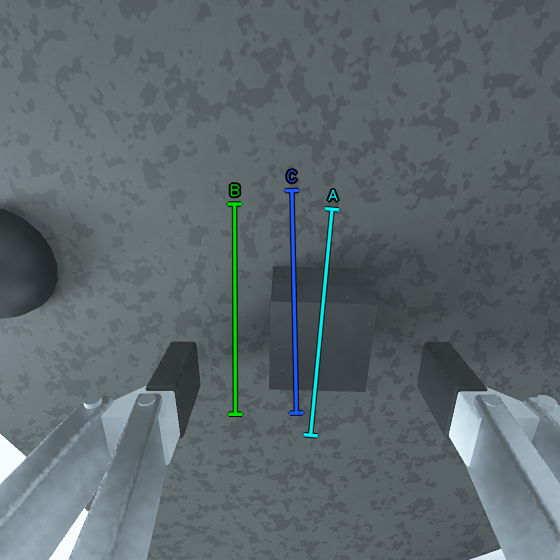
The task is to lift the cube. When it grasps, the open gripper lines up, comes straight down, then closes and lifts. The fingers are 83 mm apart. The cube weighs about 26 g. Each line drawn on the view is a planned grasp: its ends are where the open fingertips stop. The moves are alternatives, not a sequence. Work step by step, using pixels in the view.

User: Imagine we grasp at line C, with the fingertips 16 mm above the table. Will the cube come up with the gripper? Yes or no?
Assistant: Open fingertips: [291, 190] and [296, 413]
Way in: clear.
The fingers overlap it by 15 mm from their tips.
Width at the pads: 31 mm
Once gripped, the pads press on it head-on.
Weight: about 26 g
Center of mass: [316, 324], 9 mm horizontally from the middle of where it's gripped
The pads can hold that.
Answer: Yes

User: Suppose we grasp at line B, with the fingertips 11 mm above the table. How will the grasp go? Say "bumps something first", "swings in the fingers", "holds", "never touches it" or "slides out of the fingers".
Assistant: Open fingertips: [235, 414] and [234, 204]
Way in: clear.
Between the pads: nothing. They close 4 mm to the side of it.
Answer: never touches it
